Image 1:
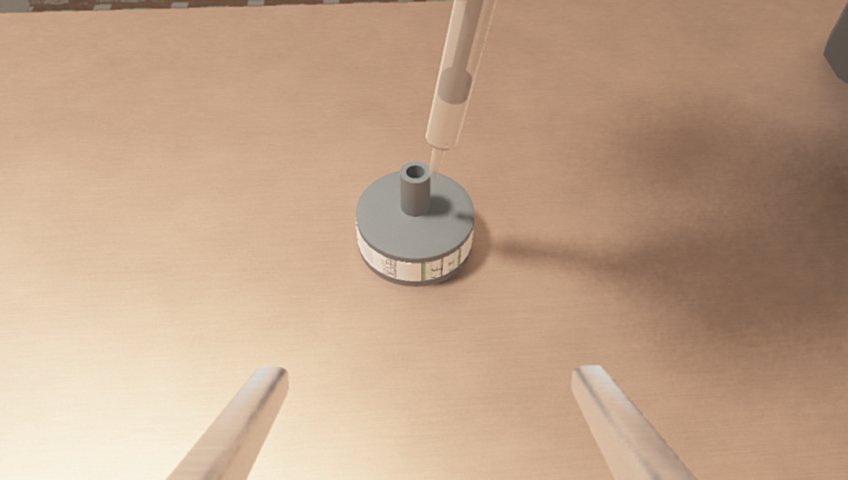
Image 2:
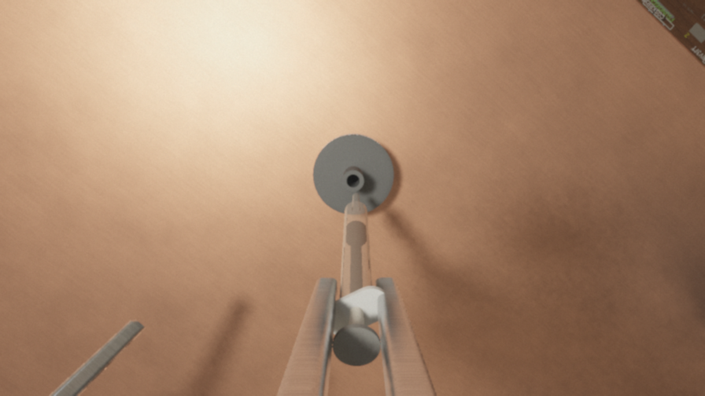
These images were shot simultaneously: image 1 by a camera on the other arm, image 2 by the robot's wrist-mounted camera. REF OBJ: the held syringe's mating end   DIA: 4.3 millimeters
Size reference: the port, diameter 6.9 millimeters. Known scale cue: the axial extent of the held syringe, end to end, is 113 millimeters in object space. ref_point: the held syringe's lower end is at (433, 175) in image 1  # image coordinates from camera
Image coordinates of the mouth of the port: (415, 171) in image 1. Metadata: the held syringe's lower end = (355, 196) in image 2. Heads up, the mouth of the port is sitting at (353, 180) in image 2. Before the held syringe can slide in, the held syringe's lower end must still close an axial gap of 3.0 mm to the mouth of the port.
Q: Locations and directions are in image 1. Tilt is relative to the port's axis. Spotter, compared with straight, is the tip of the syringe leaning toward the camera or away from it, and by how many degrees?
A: Away from the camera, 7°

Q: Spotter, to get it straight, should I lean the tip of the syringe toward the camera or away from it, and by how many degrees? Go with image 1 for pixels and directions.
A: Toward the camera, 7°

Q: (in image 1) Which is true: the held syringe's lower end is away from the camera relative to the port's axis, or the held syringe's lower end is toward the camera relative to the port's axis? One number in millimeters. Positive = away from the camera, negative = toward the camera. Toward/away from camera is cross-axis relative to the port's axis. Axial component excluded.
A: -4

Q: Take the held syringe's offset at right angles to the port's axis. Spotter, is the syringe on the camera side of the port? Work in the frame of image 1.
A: Yes

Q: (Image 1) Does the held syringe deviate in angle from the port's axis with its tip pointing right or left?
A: Left
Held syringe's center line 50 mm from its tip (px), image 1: (458, 72)
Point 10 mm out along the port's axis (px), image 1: (415, 151)
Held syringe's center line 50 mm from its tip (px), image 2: (356, 239)
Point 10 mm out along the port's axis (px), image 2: (353, 183)
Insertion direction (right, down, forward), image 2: [0.01, -0.19, 0.98]
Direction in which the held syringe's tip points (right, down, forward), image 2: [0.01, -0.36, 0.93]
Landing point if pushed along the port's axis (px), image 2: (355, 195)
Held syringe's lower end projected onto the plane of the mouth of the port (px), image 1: (432, 180)
